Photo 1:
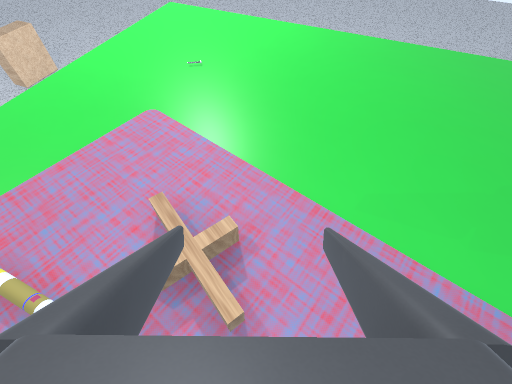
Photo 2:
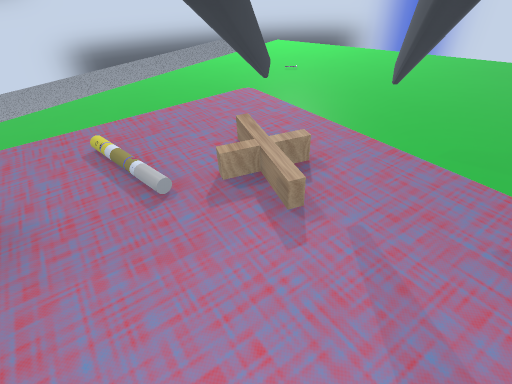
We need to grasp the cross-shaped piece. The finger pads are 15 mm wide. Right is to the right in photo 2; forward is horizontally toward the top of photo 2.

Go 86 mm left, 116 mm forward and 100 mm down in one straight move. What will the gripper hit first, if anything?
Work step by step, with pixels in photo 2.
Path of the gripper's tip: (327, 71) to (230, 133)
Height above the table: 103 mm to 3 mm
After 122 mm, a finger hits the cross-shaped piece at (290, 131).
Answer: The cross-shaped piece
